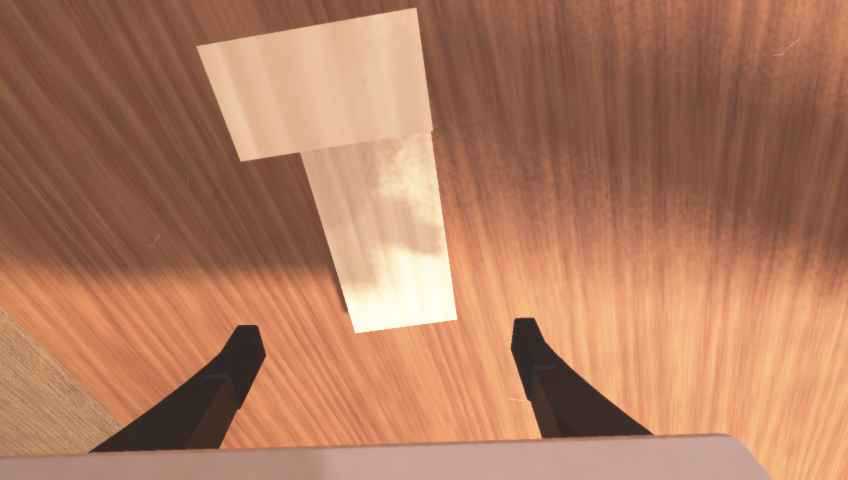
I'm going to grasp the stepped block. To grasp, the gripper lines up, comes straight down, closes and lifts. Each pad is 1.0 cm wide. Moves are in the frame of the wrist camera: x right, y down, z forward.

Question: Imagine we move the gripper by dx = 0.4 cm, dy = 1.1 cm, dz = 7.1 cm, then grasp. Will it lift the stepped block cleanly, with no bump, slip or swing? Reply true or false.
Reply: false
